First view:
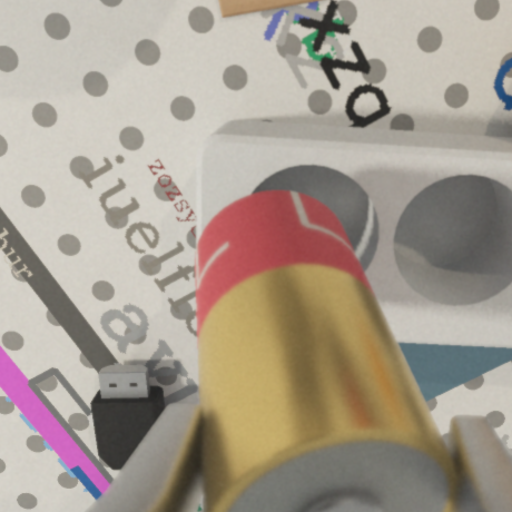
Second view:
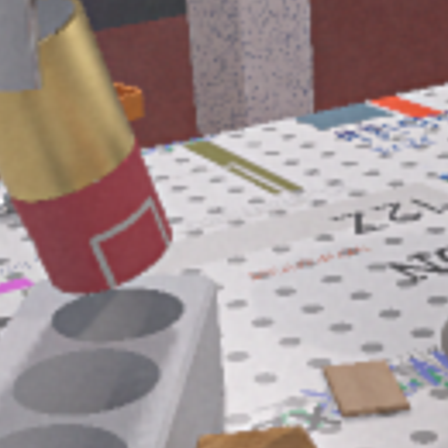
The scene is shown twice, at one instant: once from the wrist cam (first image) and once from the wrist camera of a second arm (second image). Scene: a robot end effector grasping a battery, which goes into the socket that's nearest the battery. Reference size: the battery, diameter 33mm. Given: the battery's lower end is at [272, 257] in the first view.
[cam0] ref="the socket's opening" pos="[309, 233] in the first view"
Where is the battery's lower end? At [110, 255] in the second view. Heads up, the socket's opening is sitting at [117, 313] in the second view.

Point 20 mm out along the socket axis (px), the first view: [308, 264]
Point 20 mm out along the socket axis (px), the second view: [108, 237]
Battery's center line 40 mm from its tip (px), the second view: [48, 113]
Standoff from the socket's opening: 12.6 mm
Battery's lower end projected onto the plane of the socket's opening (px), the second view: [116, 301]
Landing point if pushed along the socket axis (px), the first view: [276, 238]
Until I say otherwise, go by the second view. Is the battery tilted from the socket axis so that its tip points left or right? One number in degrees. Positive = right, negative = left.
15
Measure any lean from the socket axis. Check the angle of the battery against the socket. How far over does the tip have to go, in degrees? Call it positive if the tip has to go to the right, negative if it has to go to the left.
-15°
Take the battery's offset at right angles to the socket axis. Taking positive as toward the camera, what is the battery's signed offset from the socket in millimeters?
-7.9 mm
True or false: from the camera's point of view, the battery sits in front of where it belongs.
False
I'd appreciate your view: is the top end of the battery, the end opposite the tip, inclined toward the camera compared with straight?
Yes
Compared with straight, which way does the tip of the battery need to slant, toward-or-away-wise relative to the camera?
Toward the camera
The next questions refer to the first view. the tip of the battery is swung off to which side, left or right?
left
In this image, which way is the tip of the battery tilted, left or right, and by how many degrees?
Left, 13 degrees
